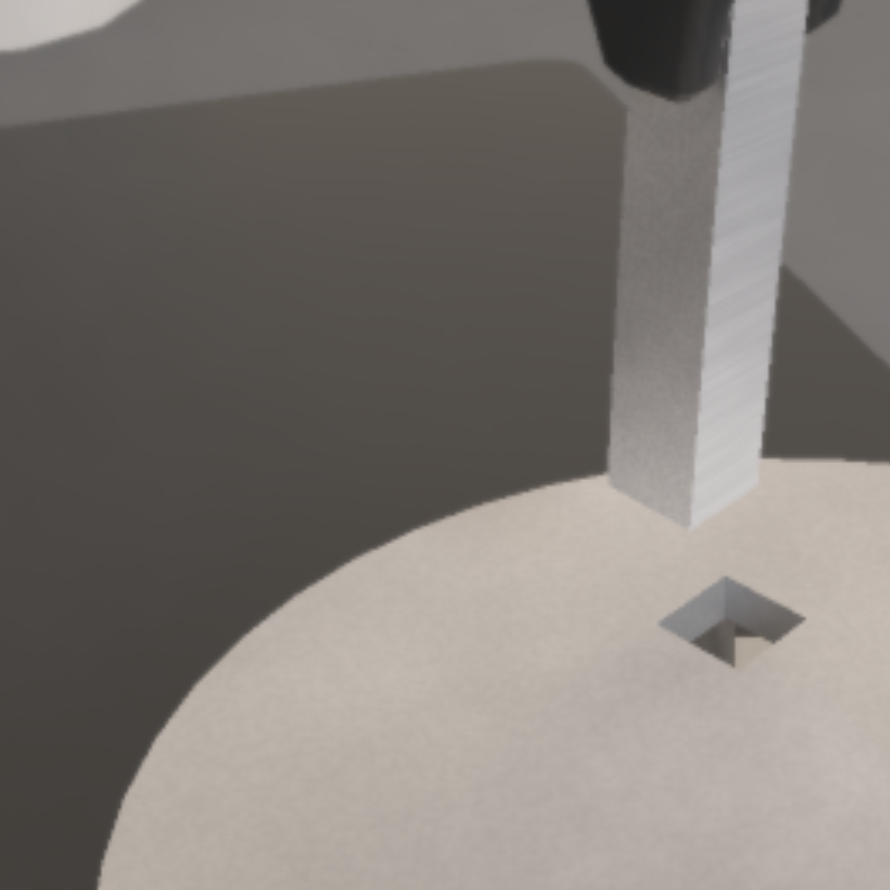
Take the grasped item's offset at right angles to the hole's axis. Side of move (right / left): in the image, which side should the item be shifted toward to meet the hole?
Right

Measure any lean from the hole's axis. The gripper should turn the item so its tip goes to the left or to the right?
So the tip goes to the right.

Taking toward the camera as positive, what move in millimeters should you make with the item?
1.8 mm

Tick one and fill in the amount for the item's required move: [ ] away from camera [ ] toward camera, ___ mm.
Toward camera, 1.8 mm
